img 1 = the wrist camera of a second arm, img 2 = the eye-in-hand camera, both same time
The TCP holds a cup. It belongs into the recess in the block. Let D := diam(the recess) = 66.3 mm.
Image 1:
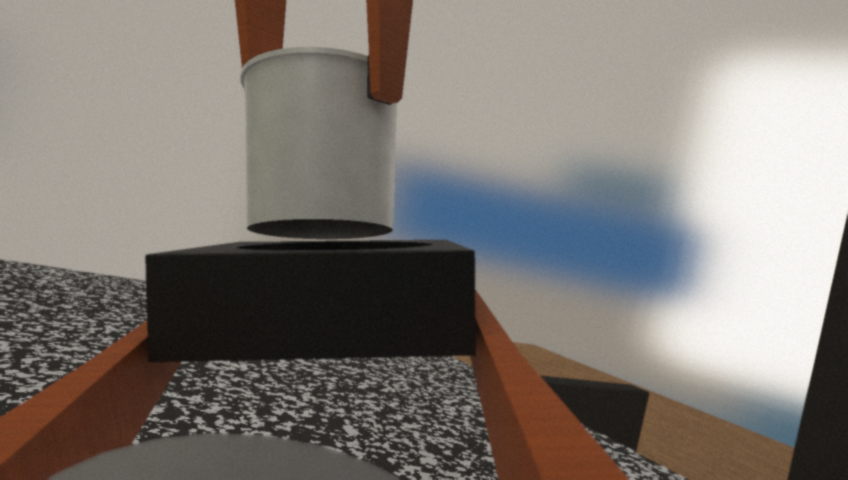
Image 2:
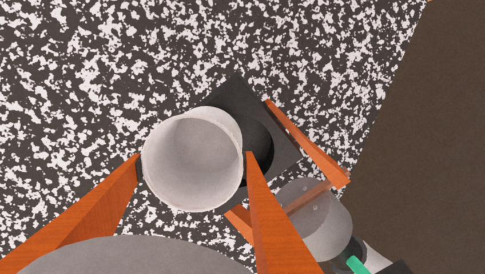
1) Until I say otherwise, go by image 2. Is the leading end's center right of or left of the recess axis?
Left

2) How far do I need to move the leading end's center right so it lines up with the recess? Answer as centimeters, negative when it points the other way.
2.17

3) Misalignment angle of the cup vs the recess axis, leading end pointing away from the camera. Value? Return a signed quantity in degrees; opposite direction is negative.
7

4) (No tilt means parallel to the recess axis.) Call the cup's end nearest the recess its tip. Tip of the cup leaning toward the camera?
No

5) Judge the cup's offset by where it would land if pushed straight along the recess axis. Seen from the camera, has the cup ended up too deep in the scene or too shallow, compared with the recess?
Too shallow

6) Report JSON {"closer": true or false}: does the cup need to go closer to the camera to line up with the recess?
{"closer": false}

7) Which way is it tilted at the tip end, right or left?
right

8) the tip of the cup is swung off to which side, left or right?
right
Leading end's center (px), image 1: (321, 230)
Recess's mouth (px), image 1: (337, 245)
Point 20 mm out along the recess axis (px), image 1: (336, 186)
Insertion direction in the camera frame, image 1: [0.01, 1.00, 0.04]
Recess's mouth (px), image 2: (234, 152)
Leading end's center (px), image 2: (207, 140)
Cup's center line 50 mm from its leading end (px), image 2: (194, 160)
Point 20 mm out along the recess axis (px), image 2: (234, 163)
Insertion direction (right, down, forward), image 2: [-0.04, -0.36, 0.93]
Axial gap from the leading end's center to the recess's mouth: 0.48 cm
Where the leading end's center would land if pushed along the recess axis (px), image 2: (207, 138)
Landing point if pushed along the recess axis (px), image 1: (321, 242)
